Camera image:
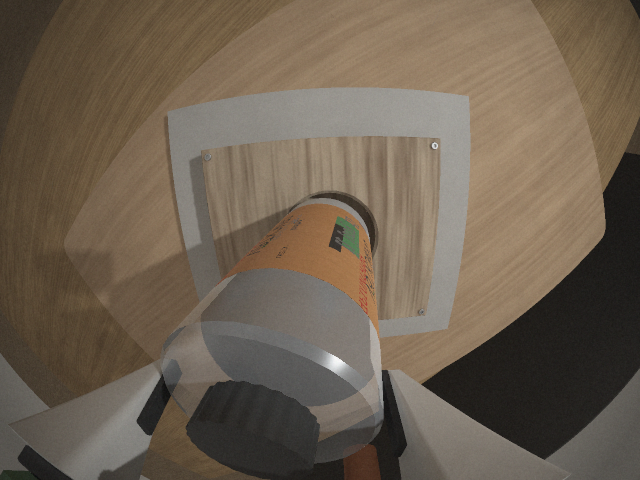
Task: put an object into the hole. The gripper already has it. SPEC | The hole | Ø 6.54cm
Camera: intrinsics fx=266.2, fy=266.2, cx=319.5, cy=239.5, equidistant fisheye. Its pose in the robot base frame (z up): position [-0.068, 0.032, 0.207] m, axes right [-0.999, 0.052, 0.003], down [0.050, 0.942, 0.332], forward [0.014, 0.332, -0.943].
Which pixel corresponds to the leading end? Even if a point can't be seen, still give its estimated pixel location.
x=324, y=241
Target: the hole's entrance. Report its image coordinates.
x=329, y=239
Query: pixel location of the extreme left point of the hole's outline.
x=283, y=243
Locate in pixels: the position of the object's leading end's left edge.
x=283, y=243
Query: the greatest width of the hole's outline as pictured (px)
93 px
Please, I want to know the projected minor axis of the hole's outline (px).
87 px
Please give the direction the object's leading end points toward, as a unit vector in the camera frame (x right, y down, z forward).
[0.13, -0.33, 0.93]
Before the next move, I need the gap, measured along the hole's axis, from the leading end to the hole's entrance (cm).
0.41 cm
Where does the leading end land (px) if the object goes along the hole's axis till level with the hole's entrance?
x=324, y=239
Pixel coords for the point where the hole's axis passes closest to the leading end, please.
x=329, y=241
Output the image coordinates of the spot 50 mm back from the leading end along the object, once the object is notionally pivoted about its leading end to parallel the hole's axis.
x=326, y=275
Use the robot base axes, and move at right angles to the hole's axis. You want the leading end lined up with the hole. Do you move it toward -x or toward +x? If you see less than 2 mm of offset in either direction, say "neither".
-x
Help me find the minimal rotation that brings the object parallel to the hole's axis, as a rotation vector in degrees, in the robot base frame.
[0, -8, 0]
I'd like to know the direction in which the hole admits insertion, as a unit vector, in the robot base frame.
[0.00, 0.00, -1.00]
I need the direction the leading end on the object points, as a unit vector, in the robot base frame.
[-0.14, 0.01, -0.99]
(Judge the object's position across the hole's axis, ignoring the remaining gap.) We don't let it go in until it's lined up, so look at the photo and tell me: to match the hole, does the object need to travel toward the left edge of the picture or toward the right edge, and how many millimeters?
Toward the right edge, 3.9 mm
